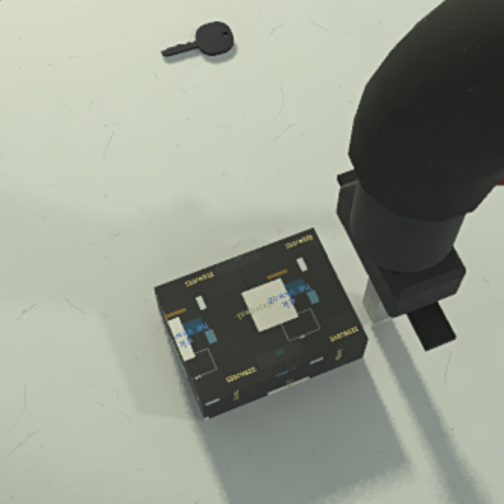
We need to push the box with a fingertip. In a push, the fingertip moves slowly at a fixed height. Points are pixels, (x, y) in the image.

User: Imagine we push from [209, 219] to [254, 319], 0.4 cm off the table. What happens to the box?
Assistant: It slides along with almost no turn.
